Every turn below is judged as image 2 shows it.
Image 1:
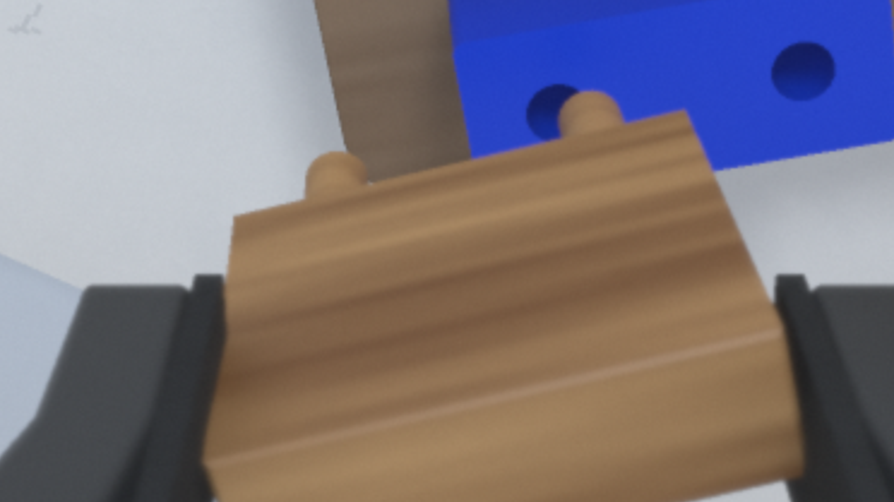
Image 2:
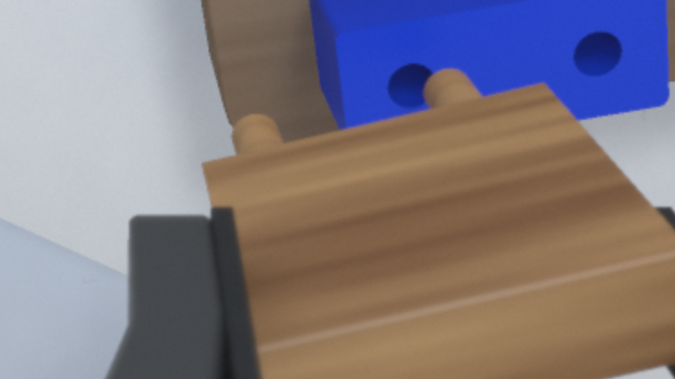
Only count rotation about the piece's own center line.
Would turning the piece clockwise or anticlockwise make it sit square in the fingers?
clockwise
